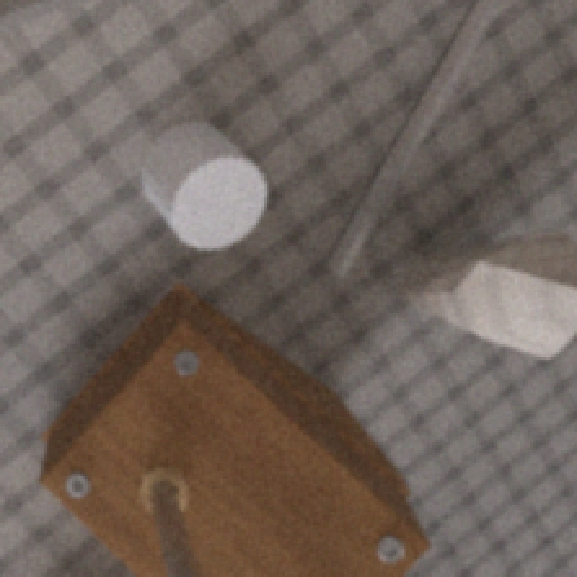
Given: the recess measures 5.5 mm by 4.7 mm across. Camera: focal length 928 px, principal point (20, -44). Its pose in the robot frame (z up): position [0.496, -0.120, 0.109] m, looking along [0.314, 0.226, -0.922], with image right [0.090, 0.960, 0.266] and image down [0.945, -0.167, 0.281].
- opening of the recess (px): (164, 493)
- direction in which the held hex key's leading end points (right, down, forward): [0.03, 0.15, 0.99]

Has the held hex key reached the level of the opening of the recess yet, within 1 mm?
yes
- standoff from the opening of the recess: 0.4 mm
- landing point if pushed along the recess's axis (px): (161, 491)
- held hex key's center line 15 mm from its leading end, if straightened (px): (163, 537)

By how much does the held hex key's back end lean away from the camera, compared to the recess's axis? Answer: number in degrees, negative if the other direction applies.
-5

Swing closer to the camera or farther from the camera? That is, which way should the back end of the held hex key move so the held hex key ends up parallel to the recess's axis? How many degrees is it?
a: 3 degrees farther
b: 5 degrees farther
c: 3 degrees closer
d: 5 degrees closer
b

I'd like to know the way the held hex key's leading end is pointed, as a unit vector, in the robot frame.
[0.45, 0.23, -0.86]

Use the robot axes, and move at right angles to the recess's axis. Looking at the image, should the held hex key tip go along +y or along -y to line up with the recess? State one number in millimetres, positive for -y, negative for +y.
-0.5

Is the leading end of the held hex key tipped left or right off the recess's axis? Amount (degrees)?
5 degrees left

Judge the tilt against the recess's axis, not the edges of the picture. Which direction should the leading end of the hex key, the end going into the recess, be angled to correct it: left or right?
right

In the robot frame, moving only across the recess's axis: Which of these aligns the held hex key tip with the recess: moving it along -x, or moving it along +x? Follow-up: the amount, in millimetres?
0.4 mm +x

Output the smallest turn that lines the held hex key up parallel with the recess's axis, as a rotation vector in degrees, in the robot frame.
[5, 4, 4]

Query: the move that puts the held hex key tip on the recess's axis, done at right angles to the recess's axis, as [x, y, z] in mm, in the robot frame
[0.4, 0.5, 0.4]
